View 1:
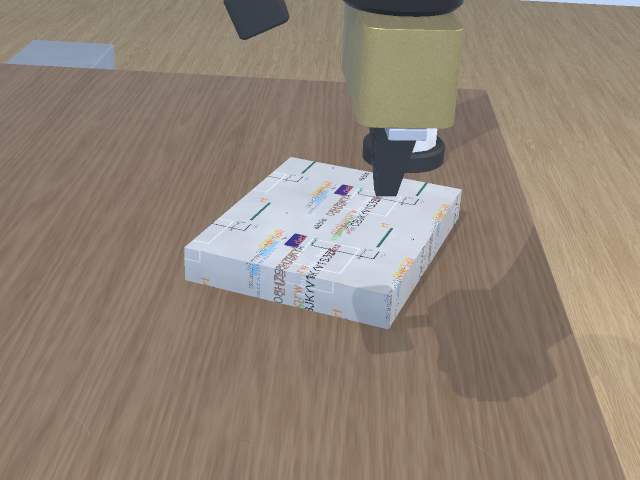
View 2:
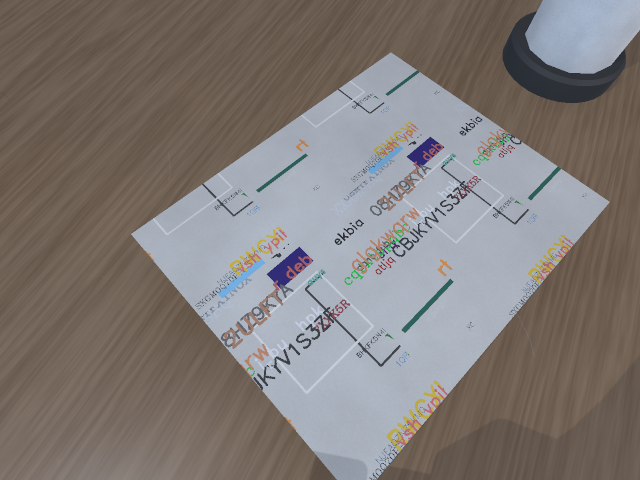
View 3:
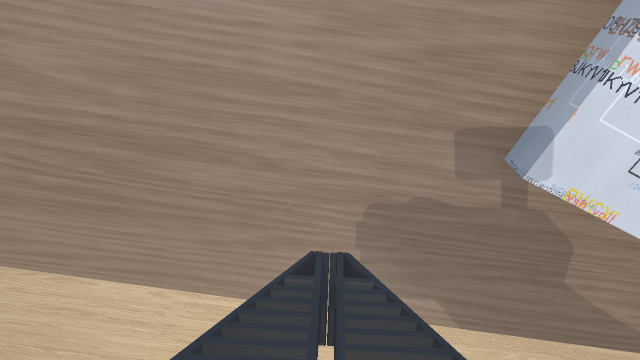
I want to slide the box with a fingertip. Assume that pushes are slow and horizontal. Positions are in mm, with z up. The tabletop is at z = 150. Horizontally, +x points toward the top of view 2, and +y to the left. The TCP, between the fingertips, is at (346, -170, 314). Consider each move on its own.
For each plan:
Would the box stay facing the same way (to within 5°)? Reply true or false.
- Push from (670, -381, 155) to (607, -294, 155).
true
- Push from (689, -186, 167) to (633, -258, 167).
false
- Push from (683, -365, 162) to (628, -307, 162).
true
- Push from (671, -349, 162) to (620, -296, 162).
true
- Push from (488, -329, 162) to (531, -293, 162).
true
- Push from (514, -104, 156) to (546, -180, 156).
true
